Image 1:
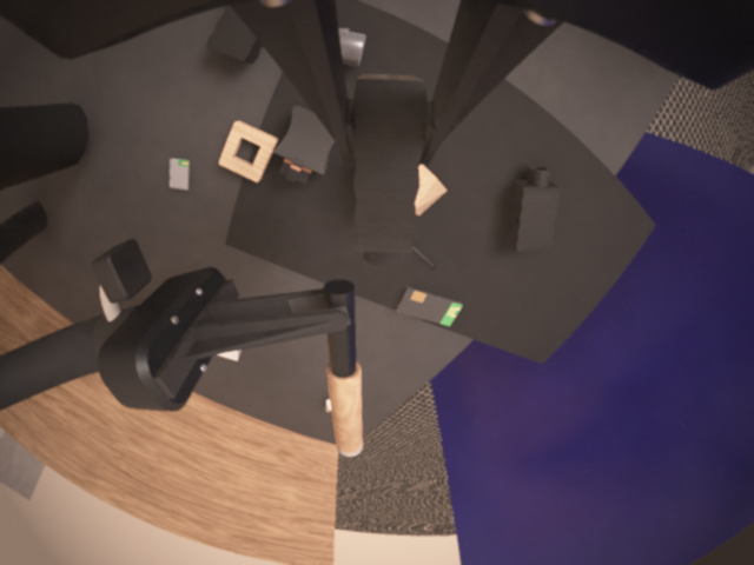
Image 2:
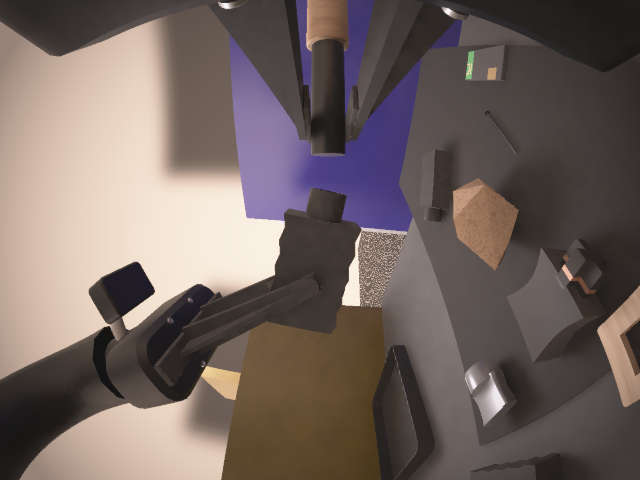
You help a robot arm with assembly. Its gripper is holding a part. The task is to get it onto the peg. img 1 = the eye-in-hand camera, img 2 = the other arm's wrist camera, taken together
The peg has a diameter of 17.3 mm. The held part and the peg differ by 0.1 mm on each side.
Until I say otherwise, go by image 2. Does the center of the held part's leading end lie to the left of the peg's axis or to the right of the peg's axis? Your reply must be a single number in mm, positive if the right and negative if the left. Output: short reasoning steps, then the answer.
Leading end at [329, 191], peg at [328, 154]
Gap along the axis ≈ 19.4 mm
Pushed straight on, it lands at [329, 158]
Its miss has a component of 0.8 px to the right
Scale that way ≈ 1.84 px/mm
Offset = 0.8 / 1.84 = 0.4 mm
Final answer: +0.4
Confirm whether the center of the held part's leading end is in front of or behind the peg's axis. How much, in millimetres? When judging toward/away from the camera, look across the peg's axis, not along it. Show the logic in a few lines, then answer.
Image 2: leading end at [329, 191], peg at [328, 154]
Image 1: leading end at [382, 253], peg at [338, 286]
Let g be the gap along the axis, d the offset away from image 2's camera, and s the offset to the right in image 2
s ≈ 0.5 mm
In image 2 it looks 21.7 mm out along the axis: 0.99 g + 0.1 d = 21.7
In image 1 it looks 23.0 mm across the axis (right is positive): 1.0 d + 0.1 s = 23.0
Solving: g = 19.6 mm, d = 23.0 mm
Final answer: behind, 23.0 mm
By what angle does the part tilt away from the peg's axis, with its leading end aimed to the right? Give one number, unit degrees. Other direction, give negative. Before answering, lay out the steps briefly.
Leading end at [329, 191]
50 mm back along its center line: [311, 269]
If it were straight, that would be at [328, 271]
The difference has a component of 16.9 px to the left
At about 1.59 px/mm, that's 16.9 / 1.59 = 10.6 mm
Its tail end leans asin(10.6 / 50) = 12° that way, so its leading end points to the right
Final answer: +12
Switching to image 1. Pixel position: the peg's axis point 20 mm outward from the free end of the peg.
[337, 252]
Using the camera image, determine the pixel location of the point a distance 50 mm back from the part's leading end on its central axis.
[386, 160]
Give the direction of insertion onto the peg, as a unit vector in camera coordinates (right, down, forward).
[-0.02, 0.88, 0.48]
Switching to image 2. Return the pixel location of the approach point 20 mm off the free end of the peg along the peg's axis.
[328, 194]
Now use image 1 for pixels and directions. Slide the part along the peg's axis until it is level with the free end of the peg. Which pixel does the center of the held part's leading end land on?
[381, 286]
